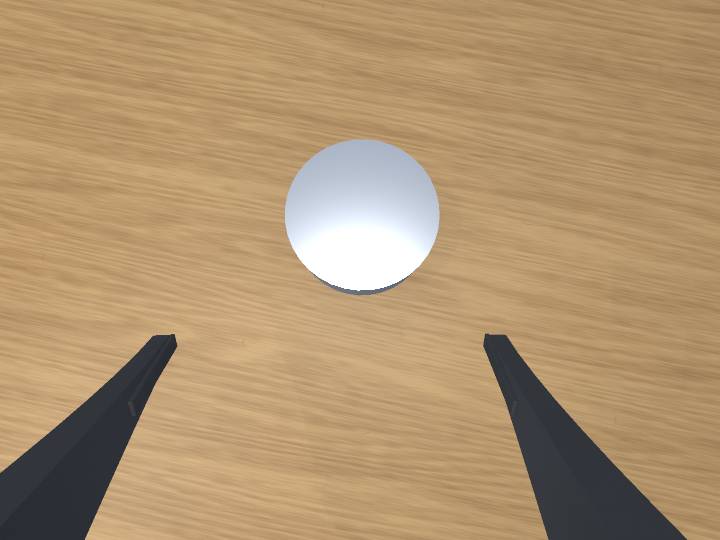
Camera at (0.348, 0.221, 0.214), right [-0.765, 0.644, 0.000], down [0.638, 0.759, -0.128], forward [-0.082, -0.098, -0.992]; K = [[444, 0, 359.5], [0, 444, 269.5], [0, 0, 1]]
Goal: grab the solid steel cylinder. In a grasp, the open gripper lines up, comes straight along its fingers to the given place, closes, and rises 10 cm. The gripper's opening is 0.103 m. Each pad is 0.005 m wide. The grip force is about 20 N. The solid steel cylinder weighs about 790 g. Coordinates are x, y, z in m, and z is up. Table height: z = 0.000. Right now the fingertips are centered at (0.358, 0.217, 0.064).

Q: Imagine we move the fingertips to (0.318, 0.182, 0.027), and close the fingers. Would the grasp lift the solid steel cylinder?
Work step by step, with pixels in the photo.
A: Open fingertips: (234, 213) and (473, 212)
Their height above the table: 0.027 m
Way in: clear.
The fingers overlap it by 0.005 m from their tips.
Width at the pads: 0.065 m
Once gripped, the pads press on it head-on.
Weight: about 790 g
Center of mass: (362, 221)
The pads can hold that.
Answer: Yes.
